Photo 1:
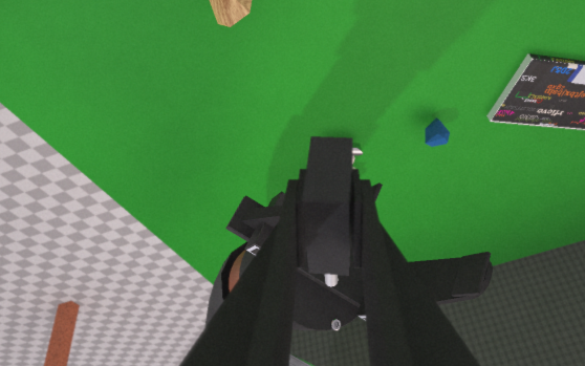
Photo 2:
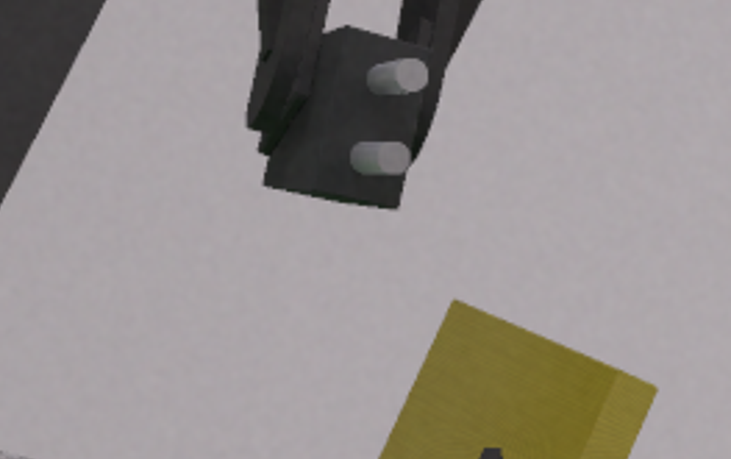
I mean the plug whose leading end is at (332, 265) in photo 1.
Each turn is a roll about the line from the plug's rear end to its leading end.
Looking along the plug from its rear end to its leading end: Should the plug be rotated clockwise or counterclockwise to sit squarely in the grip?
counterclockwise
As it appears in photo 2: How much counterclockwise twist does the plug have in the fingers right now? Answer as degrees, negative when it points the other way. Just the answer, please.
4.5
